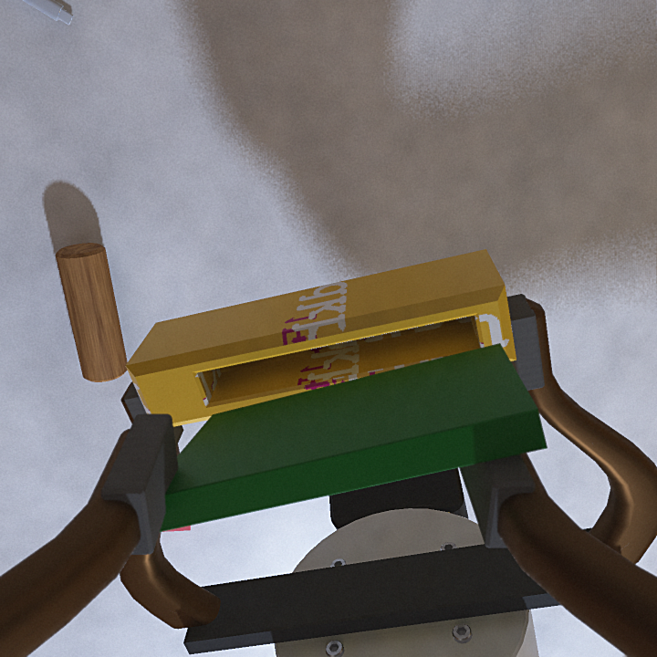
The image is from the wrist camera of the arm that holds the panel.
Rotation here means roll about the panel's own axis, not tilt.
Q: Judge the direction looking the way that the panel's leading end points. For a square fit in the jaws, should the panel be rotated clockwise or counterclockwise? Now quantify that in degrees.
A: Clockwise, 16°
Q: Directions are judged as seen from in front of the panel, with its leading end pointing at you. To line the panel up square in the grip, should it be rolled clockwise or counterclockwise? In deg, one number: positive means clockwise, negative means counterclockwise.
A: -16
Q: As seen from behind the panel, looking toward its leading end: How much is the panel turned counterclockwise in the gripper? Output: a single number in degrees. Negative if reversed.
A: 16
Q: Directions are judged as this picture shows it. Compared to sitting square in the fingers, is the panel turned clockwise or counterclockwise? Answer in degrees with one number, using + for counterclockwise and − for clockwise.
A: 16
